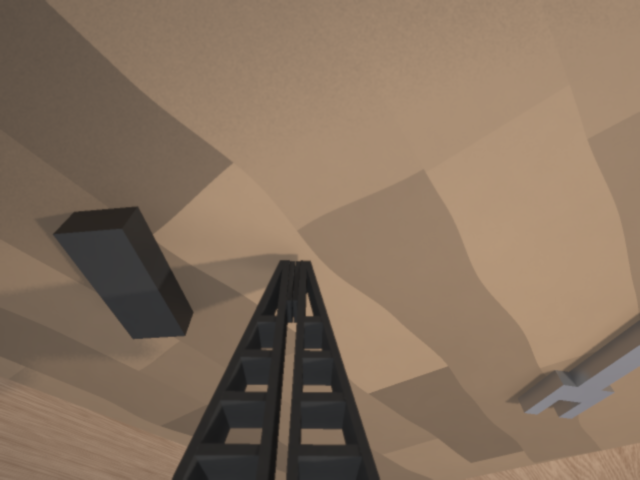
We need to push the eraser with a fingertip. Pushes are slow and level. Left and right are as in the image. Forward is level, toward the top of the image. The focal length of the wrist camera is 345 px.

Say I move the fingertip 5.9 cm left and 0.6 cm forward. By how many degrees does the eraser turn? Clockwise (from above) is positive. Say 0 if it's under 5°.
-23

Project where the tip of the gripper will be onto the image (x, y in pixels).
[129, 259]

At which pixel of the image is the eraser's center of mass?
[135, 279]

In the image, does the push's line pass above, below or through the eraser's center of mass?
Above it
